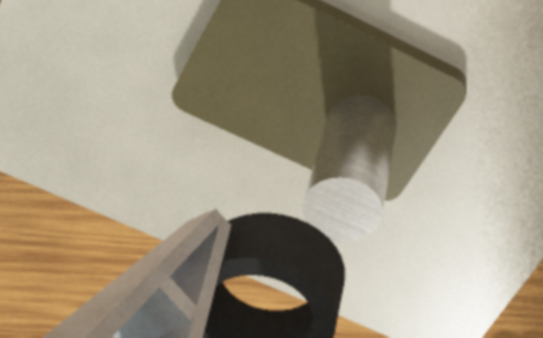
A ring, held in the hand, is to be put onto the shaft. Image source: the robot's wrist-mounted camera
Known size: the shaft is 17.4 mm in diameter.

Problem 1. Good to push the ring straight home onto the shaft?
No. Shift the ring 10 mm right and 16 mm to the far side. Then slide it straight on.
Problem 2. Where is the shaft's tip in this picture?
(342, 210)
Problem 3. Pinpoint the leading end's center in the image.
(271, 270)
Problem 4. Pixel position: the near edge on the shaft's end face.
(351, 178)
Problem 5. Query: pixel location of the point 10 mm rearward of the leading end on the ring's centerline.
(257, 318)
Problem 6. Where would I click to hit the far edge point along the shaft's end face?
(334, 240)
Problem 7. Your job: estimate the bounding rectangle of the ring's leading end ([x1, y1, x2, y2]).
[197, 211, 345, 325]
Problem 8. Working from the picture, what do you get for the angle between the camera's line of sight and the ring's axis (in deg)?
47°
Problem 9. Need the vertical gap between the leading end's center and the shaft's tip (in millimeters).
35 mm
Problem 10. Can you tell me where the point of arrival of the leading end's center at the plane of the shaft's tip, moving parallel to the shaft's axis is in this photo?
(311, 139)
